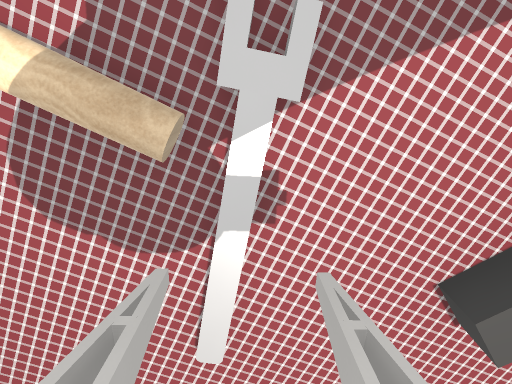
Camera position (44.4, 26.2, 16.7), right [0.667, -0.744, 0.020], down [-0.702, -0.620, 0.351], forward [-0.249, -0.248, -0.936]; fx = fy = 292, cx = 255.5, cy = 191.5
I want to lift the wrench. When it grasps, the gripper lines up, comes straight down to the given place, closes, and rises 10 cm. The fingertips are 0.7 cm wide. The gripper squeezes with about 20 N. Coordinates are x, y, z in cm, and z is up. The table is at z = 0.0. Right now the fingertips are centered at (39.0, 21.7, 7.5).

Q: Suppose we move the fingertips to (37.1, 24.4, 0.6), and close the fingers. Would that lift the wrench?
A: No.
